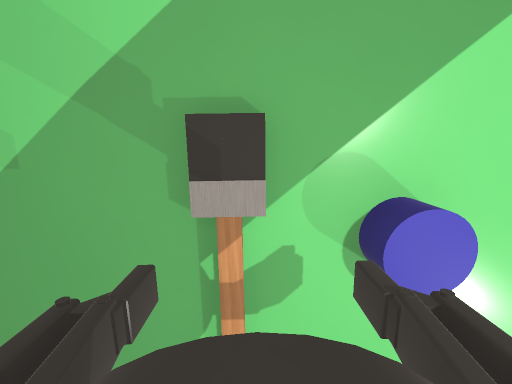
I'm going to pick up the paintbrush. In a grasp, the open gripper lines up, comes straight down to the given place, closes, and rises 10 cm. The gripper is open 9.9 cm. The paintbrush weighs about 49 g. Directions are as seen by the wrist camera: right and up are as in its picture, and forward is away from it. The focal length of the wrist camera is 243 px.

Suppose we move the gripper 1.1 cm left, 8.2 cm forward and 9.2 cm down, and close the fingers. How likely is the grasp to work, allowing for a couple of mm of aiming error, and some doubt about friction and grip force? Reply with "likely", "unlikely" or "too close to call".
too close to call

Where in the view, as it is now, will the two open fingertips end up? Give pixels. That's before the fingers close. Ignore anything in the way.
(183, 356) and (301, 353)

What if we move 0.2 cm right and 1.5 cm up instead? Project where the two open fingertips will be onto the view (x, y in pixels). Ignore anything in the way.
(162, 254) and (358, 250)

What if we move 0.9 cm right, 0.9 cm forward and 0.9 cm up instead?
(180, 260) and (363, 256)

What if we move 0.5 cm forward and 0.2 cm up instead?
(161, 276) and (351, 273)

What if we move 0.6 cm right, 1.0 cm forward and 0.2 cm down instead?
(175, 279) and (358, 275)
